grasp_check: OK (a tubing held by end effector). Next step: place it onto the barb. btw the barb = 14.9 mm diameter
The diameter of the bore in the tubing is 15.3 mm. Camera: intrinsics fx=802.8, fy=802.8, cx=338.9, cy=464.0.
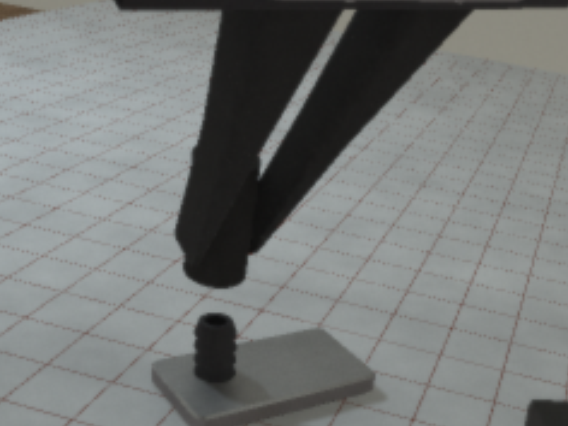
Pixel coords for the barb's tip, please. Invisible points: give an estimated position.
(216, 320)
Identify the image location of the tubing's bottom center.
(214, 272)
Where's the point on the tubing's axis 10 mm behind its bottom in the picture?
(217, 244)
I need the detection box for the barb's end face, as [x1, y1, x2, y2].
[198, 312, 233, 328]
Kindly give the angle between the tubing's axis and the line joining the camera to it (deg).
59
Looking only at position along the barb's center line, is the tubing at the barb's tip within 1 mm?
no
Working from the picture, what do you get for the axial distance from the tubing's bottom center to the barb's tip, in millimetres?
16.3
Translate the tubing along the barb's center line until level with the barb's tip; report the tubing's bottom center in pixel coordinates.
(213, 316)
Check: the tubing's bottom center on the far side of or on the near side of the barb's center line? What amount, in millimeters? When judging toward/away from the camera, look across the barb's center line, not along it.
2.9 mm to the far side
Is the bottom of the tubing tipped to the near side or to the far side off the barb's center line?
far side
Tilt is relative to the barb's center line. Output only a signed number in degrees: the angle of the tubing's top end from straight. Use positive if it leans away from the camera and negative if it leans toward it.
-6
